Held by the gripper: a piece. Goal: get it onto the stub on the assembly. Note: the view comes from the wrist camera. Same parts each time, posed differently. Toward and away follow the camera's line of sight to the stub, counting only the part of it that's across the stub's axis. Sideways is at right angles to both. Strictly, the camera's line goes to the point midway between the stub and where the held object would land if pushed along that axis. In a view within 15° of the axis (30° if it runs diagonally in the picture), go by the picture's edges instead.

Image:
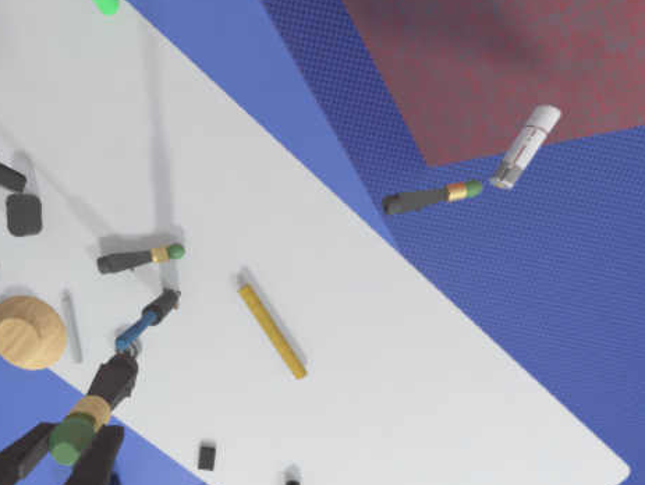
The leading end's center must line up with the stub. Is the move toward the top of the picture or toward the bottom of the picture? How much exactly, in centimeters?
0.68 cm up
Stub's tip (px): [120, 343]

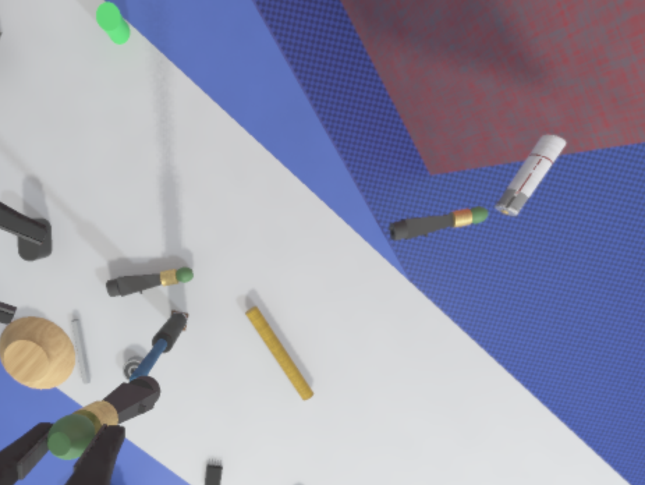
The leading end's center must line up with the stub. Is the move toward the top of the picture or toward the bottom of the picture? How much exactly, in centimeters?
0.05 cm down
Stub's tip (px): [135, 380]

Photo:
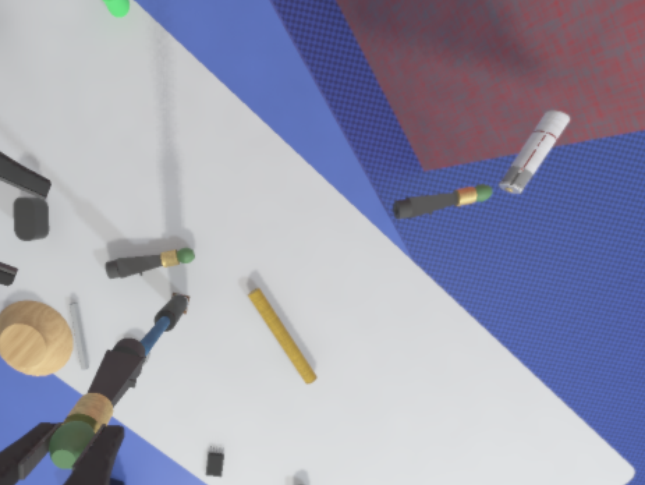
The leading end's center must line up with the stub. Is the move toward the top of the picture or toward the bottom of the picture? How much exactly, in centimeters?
0.20 cm down
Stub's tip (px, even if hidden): [141, 350]

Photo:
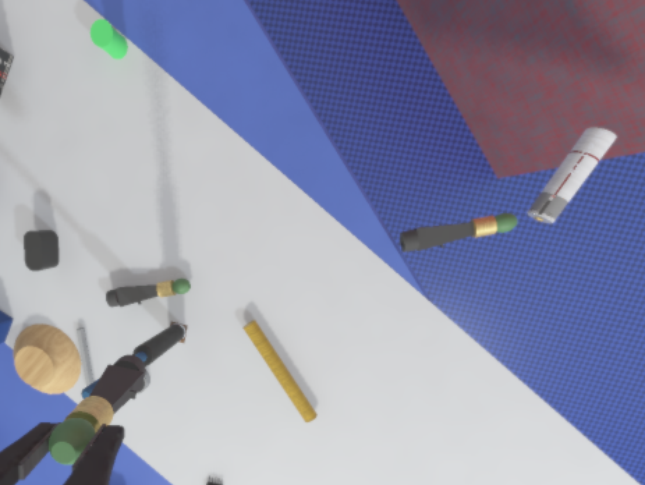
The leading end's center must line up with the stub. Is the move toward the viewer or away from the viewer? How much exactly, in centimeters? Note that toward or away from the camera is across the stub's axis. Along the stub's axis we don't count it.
2.66 cm away
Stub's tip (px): [85, 395]

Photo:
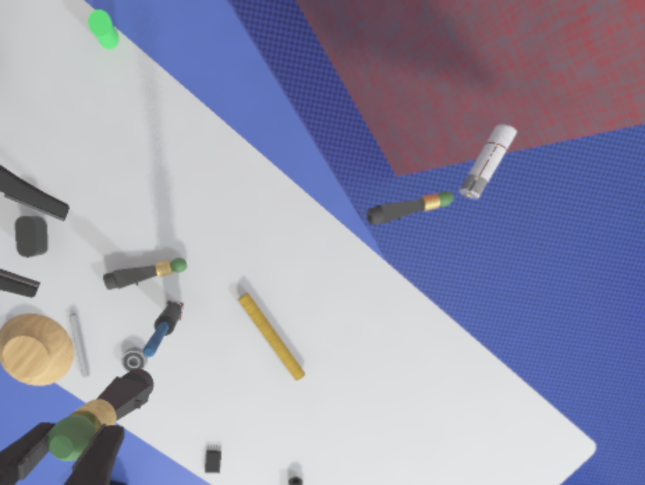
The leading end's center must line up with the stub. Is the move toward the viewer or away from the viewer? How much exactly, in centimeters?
0.55 cm toward
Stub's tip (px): [148, 351]

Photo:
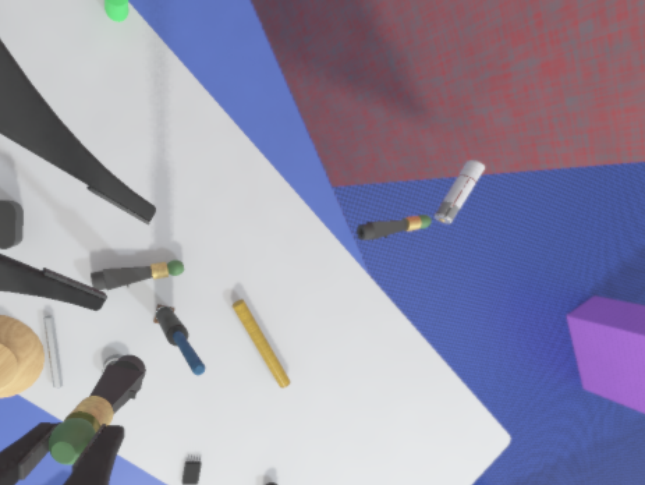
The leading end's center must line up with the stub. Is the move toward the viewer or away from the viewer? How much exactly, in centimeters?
1.19 cm away
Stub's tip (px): [199, 369]

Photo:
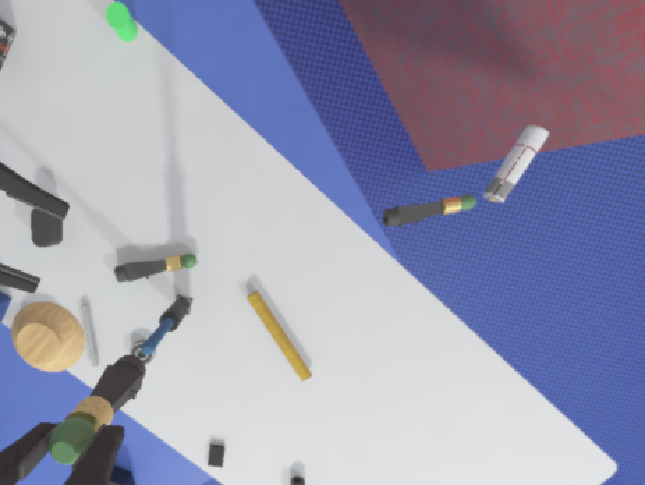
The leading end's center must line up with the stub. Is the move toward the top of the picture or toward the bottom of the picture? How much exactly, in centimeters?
0.00 cm
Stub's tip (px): [146, 349]

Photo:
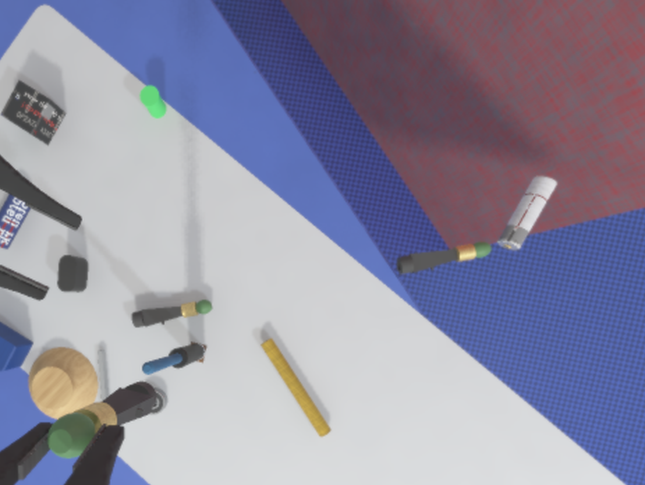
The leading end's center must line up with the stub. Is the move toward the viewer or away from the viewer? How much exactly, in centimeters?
0.11 cm away
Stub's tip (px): [147, 368]
